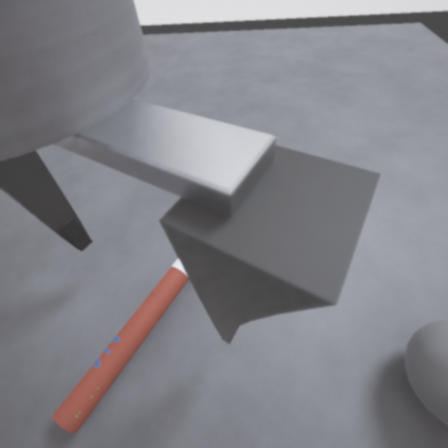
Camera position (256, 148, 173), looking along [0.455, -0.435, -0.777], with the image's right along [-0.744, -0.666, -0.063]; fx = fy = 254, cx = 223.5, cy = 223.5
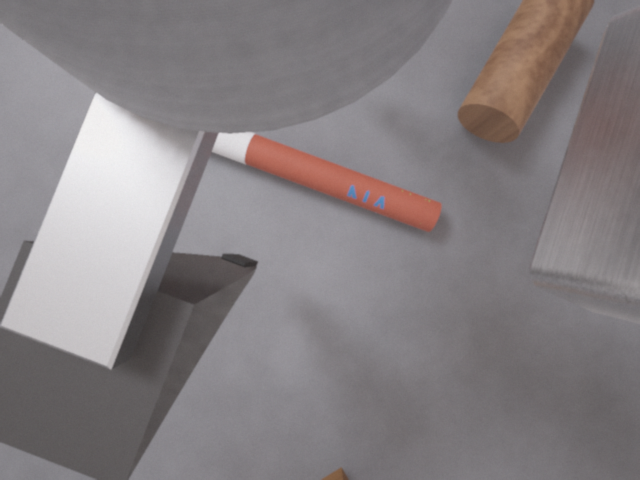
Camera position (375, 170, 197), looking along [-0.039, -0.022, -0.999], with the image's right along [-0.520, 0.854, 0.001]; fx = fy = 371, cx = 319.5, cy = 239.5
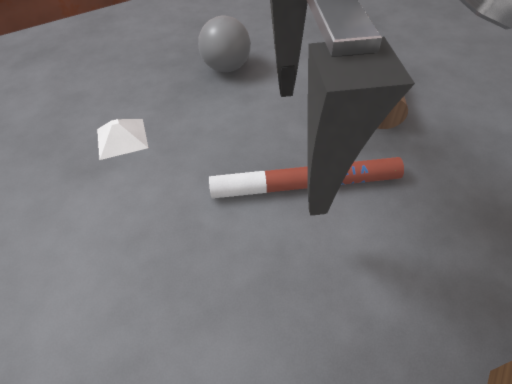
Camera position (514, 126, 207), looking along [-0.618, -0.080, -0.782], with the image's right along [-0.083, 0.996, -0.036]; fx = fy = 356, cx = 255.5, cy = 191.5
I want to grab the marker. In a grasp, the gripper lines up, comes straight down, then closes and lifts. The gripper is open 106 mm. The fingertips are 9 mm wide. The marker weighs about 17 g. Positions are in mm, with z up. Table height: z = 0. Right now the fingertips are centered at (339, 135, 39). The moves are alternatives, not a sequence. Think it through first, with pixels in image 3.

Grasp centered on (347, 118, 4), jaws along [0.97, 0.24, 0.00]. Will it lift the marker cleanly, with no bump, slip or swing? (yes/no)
Open fingertips: (261, 137) and (288, 248)
Their height above the table: 4 mm
Way in: clear.
The fingers overlap it by 13 mm from their tips.
Width at the pads: 15 mm
Once gripped, the pads press on it head-on.
Weight: about 17 g
Center of mass: (305, 177), 24 mm horizontally from the middle of where it's gripped
The pads can hold that.
Answer: yes

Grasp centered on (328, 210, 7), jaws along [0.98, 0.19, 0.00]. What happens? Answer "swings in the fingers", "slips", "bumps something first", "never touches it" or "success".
Open fingertips: (376, 123) and (427, 229)
Their height above the table: 7 mm
Way in: a finger hits the wooden rod at (388, 98).
Answer: bumps something first

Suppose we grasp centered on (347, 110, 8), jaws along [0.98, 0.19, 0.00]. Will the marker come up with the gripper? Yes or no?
Open fingertips: (256, 132) and (274, 244)
Their height above the table: 8 mm
Way in: clear.
The fingers overlap it by 8 mm from their tips.
Width at the pads: 15 mm
Once gripped, the pads press on it about 5° from head-on.
Weight: about 17 g
Center of mass: (305, 177), 30 mm horizontally from the middle of where it's gripped
The pads can hold that.
Answer: Yes

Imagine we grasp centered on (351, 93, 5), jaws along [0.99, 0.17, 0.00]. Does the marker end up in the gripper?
Open fingertips: (236, 137) and (245, 250)
Their height above the table: 5 mm
Way in: clear.
The fingers overlap it by 11 mm from their tips.
Width at the pads: 15 mm
Once gripped, the pads press on it head-on.
Weight: about 17 g
Center of mass: (305, 177), 48 mm horizontally from the middle of where it's gripped
The pads can hold that.
Answer: Yes

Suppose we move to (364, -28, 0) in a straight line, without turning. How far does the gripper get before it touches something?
Path of the gripper's tip: (299, 145) to (78, 198)
Height above the table: 39 mm to 0 mm
After 127 mm, a finger hits the plastic pyramid at (132, 134).
Answer: About 127 mm

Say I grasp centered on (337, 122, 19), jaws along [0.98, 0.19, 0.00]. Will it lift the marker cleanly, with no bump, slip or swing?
Open fingertips: (271, 115) and (293, 223)
Their height above the table: 19 mm
Way in: clear.
Between the pads: nothing. They close 3 mm short of it.
Answer: No

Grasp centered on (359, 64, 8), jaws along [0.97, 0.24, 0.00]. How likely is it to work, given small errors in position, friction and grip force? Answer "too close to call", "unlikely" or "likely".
Open fingertips: (195, 142) and (203, 257)
Their height above the table: 8 mm
Way in: clear.
Between the pads: nothing. They close 4 mm to the side of it.
Answer: unlikely
